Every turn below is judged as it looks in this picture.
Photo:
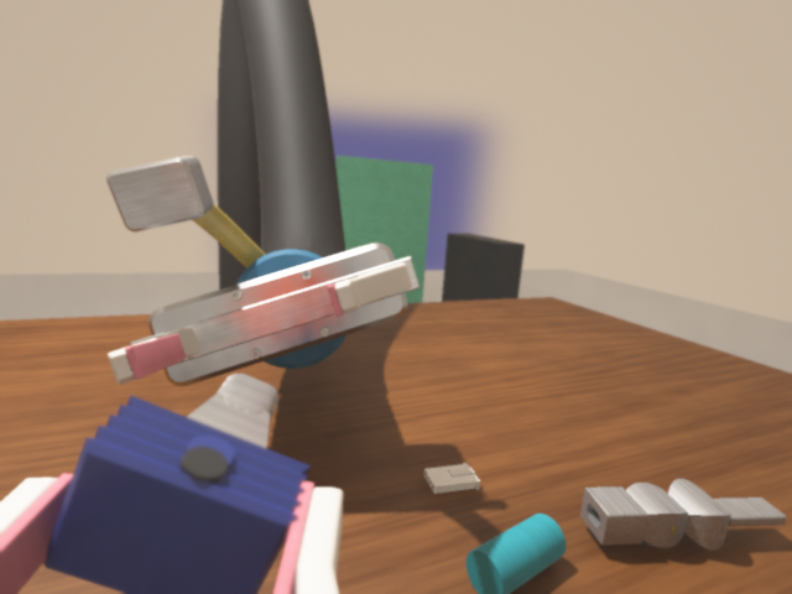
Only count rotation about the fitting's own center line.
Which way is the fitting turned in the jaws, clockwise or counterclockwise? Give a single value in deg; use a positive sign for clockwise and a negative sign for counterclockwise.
23
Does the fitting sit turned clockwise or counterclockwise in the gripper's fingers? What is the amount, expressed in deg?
23° clockwise
